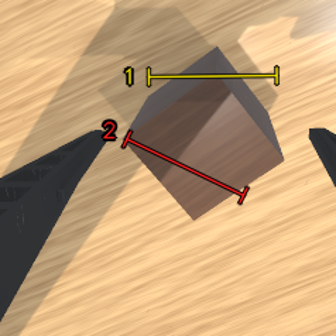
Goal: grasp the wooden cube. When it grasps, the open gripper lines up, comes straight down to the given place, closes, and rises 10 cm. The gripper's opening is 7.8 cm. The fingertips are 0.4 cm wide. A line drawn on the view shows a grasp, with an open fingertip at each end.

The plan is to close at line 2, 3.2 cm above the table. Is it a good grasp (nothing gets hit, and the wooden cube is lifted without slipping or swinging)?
No
